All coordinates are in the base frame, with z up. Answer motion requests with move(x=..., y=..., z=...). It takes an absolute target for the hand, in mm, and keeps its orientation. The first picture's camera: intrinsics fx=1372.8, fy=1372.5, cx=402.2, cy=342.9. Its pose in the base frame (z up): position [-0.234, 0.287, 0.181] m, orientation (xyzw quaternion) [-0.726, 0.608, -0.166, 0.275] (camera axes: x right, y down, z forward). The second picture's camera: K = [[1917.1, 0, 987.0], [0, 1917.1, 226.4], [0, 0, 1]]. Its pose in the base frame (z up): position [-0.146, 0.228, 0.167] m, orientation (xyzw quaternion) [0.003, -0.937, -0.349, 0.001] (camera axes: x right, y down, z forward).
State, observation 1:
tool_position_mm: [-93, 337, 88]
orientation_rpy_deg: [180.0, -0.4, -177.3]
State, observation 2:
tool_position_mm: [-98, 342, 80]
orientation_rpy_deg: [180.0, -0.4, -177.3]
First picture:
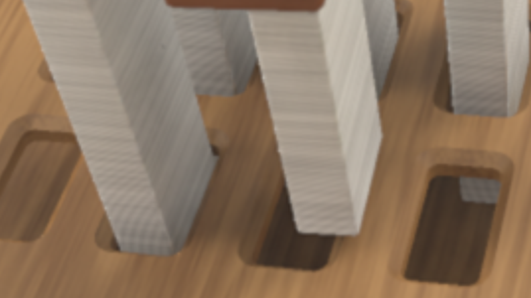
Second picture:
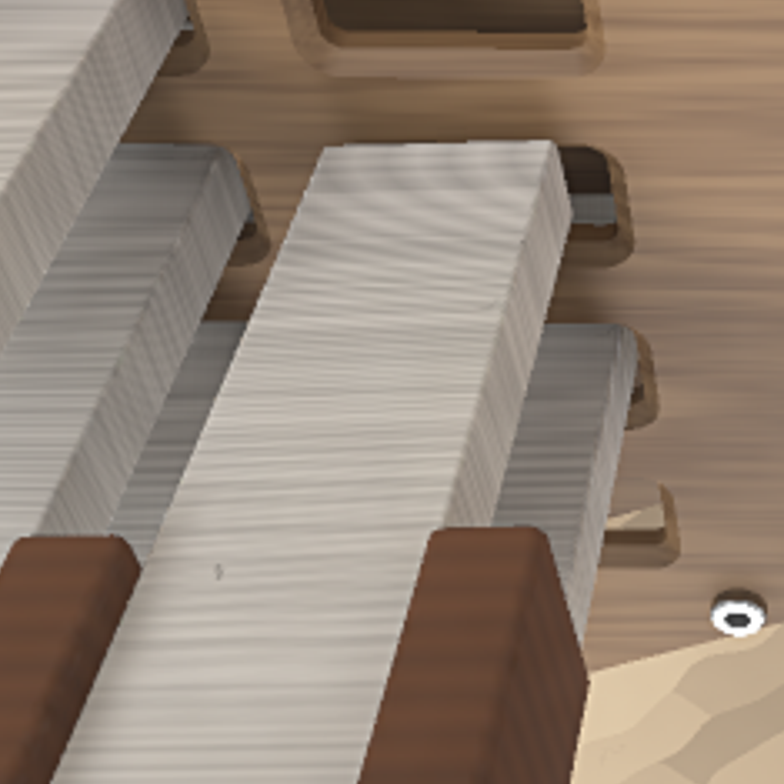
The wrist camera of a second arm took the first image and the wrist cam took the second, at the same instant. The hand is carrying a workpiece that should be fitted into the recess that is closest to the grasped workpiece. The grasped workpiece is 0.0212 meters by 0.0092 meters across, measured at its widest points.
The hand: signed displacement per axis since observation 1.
[-5, 5, -8]
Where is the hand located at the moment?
[-98, 342, 80]
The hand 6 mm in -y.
move(x=-98, y=336, z=80)
